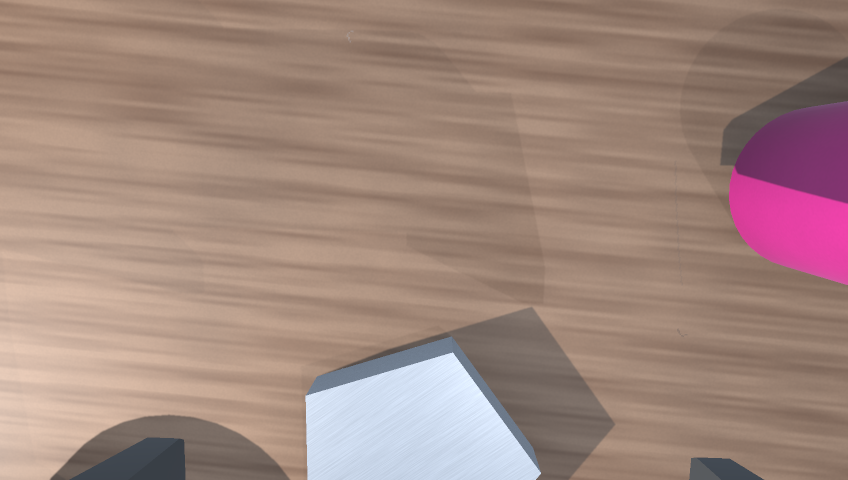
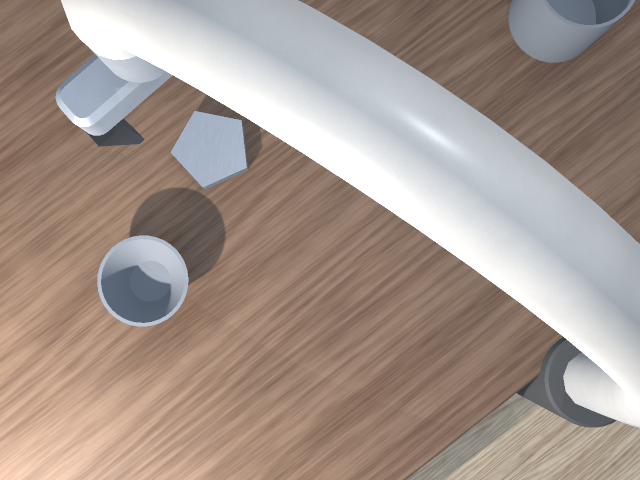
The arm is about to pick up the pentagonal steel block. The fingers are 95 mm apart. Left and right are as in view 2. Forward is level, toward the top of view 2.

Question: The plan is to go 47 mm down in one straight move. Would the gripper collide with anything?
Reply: No.
